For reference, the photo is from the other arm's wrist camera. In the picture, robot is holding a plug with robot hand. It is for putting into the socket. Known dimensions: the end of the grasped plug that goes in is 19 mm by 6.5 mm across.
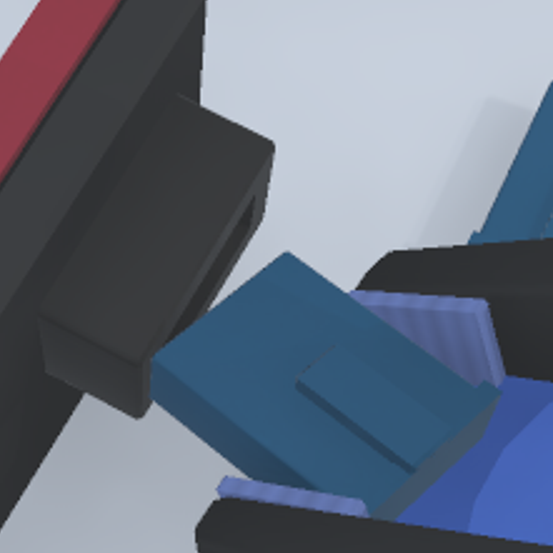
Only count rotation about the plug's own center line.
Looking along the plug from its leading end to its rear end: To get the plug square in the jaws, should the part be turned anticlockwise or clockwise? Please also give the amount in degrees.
2° clockwise
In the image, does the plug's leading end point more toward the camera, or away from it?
Away
